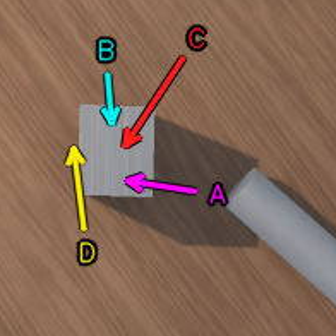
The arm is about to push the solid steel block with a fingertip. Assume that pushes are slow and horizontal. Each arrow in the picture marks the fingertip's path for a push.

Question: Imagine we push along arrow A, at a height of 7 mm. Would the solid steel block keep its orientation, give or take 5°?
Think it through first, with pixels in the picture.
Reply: The push goes from (195, 191) to (127, 180).
In the picture, it goes mostly left.
The center of mass is at (113, 150).
The push's line passes below the center of mass.
Pushing left, below the center of mass, turns it clockwise.
Answer: No.
